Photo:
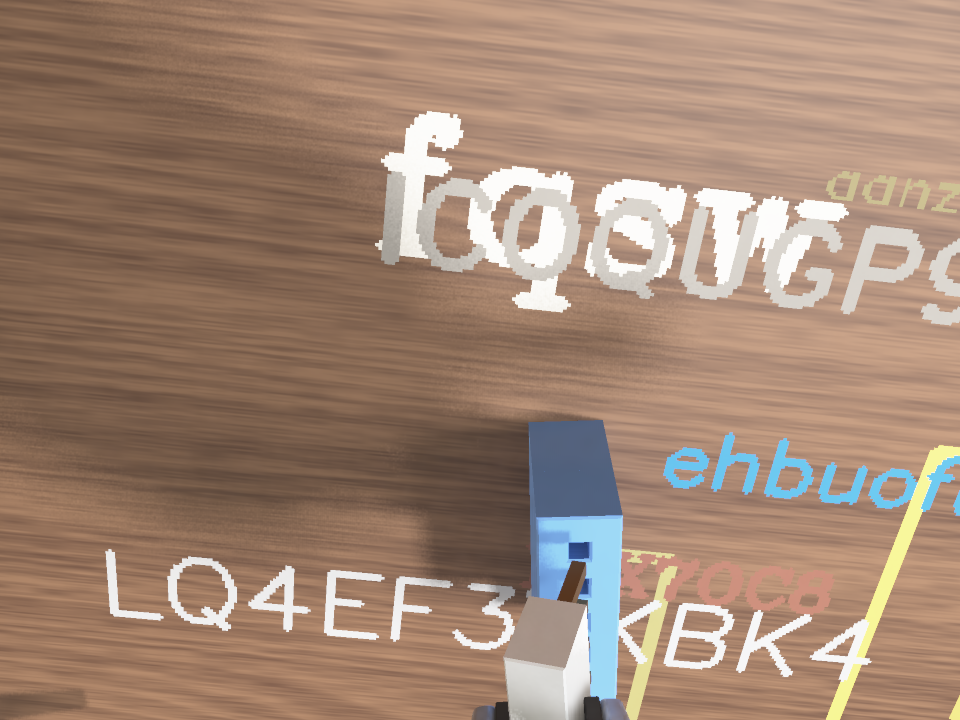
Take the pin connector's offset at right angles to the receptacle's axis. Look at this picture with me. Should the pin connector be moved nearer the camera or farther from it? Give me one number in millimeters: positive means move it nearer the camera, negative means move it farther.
-3 mm
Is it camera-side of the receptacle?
Yes.
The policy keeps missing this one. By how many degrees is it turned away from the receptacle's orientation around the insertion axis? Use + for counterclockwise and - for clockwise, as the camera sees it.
2.8°
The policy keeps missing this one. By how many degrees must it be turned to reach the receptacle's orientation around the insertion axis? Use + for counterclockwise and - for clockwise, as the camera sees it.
-2.8°
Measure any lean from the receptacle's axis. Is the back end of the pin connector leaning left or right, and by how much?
Left, 18.2°
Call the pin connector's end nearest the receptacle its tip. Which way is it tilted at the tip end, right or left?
right
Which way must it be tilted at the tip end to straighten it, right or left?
left
